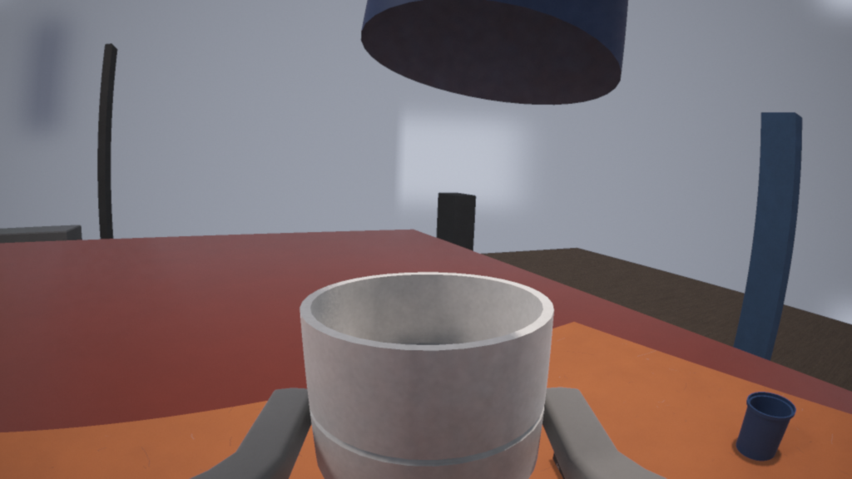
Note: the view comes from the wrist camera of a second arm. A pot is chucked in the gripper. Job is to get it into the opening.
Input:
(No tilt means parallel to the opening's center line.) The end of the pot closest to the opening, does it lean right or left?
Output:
It leans left.

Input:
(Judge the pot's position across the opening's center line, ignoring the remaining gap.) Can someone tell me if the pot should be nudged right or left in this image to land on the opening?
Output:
It should be nudged left.

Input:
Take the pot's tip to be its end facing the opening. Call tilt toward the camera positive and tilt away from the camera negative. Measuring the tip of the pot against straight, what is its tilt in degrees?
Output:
+7°

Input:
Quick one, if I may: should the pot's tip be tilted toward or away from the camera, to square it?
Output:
Away

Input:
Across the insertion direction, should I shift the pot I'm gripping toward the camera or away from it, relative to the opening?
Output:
I should shift it away from the camera.

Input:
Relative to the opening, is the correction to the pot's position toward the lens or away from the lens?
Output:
Away from the lens
